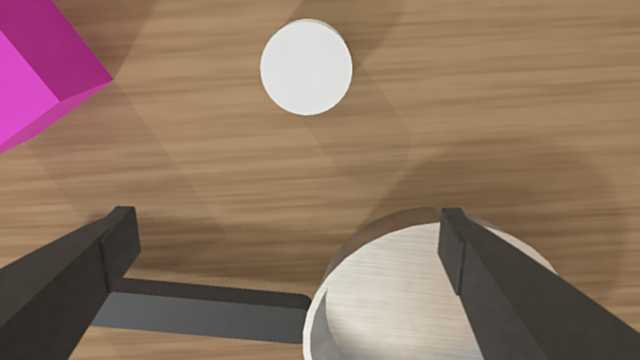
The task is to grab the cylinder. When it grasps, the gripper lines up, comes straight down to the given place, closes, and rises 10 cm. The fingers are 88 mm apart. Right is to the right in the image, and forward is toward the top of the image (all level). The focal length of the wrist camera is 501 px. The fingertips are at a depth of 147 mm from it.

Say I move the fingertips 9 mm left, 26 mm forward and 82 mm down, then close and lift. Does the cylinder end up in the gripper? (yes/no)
no
